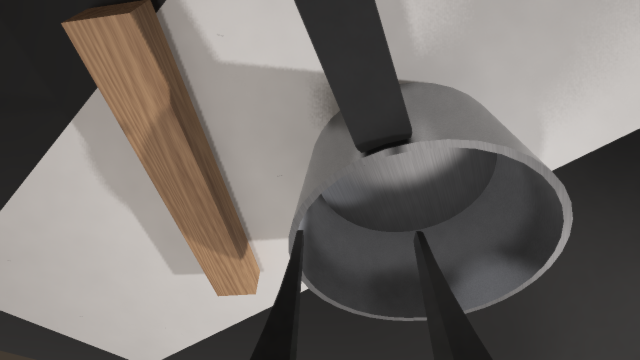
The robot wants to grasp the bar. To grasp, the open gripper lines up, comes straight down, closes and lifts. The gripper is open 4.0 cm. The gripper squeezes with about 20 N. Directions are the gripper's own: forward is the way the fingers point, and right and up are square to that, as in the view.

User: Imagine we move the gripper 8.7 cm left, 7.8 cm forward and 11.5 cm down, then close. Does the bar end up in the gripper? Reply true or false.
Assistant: true

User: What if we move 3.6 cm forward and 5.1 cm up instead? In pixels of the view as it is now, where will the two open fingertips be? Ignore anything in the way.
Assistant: [303, 59] and [419, 59]

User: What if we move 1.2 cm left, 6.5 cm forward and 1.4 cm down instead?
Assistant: [289, 157] and [365, 157]

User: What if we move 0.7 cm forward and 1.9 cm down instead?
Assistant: [306, 251] and [404, 252]

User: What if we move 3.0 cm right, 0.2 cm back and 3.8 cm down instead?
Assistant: [376, 299] and [472, 300]

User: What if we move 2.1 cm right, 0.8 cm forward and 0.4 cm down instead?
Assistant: [360, 226] and [465, 228]

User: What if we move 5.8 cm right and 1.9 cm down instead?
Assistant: [453, 268] and [557, 270]

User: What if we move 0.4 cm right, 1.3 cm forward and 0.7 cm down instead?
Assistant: [315, 221] and [415, 222]

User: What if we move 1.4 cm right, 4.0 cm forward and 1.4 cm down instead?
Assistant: [340, 191] and [425, 191]
